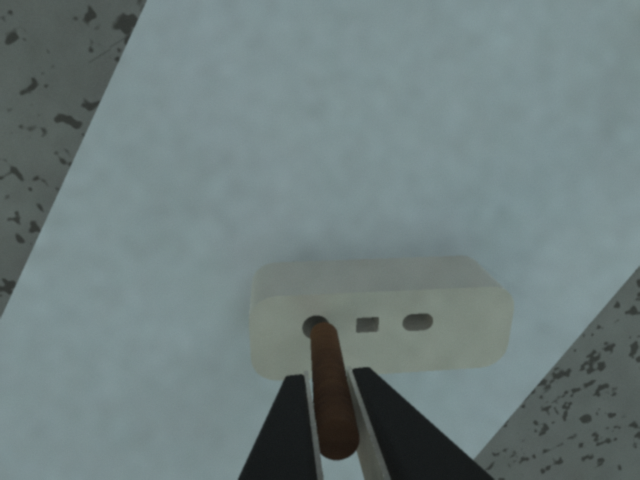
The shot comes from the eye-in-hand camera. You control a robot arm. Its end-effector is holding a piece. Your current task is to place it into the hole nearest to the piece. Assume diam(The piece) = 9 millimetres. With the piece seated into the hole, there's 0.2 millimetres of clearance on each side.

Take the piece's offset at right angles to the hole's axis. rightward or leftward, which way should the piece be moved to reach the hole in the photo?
leftward

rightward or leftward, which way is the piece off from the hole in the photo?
rightward

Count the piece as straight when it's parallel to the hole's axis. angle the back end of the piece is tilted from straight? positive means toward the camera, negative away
+12°

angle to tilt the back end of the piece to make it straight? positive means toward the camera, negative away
-12°

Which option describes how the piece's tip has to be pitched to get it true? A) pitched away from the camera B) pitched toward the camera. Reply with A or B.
B

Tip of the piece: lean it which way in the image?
Left

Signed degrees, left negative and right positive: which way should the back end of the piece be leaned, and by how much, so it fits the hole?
+2°
